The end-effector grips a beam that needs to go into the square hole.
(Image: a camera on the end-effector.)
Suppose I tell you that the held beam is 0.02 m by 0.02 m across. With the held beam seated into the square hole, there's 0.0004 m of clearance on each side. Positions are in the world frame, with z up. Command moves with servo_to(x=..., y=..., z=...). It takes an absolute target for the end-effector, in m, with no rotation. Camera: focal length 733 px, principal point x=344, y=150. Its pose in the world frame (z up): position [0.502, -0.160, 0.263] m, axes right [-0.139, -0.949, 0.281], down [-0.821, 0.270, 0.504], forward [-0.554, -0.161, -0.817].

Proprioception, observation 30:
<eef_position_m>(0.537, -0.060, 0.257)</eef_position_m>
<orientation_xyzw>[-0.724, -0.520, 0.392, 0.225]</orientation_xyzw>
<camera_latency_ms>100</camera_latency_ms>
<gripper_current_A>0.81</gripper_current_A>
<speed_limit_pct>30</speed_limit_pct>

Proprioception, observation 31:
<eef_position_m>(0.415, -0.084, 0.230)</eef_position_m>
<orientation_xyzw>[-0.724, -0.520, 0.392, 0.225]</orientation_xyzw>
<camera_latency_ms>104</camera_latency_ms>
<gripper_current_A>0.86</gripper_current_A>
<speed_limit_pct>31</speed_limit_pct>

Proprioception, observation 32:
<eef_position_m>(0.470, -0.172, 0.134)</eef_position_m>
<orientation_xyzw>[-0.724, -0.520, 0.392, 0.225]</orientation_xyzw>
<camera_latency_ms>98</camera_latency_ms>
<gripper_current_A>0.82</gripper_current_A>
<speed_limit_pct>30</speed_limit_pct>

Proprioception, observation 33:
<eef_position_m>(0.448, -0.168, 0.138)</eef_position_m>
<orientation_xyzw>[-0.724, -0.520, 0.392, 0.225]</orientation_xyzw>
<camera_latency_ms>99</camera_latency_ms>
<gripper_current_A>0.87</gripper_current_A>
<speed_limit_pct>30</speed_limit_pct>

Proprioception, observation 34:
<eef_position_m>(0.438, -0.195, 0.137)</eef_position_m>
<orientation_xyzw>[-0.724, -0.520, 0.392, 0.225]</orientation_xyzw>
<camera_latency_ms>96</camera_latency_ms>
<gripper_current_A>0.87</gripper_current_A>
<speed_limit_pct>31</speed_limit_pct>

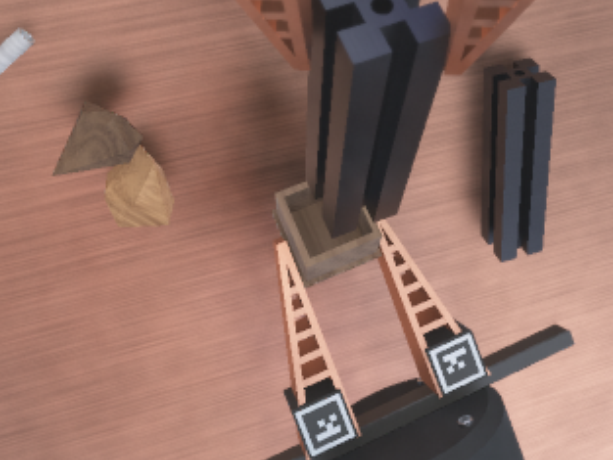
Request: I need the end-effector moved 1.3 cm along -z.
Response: servo_to(x=0.438, y=-0.195, z=0.124)
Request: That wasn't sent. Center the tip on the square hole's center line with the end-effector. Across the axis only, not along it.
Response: servo_to(x=0.439, y=-0.189, z=0.136)
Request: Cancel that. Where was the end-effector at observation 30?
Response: (0.537, -0.060, 0.257)
